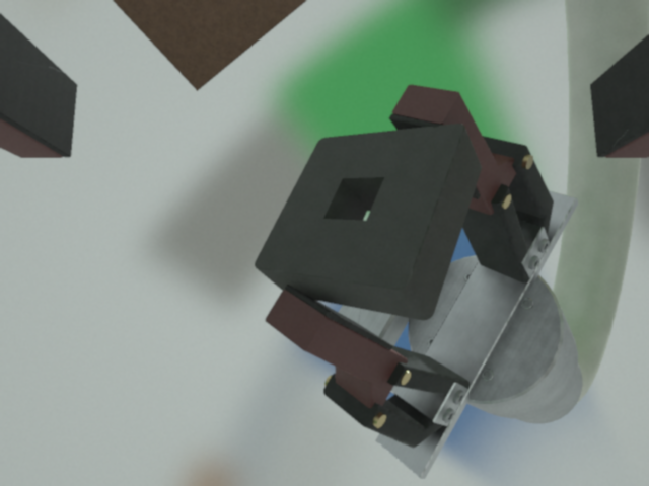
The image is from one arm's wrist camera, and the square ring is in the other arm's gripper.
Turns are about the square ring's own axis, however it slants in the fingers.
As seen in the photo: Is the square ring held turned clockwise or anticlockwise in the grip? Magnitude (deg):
17.0° anticlockwise

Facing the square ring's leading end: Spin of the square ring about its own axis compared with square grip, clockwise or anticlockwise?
anticlockwise

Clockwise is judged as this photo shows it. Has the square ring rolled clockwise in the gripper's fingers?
no

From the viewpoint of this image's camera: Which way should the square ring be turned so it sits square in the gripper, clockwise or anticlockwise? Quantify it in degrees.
17.0° clockwise
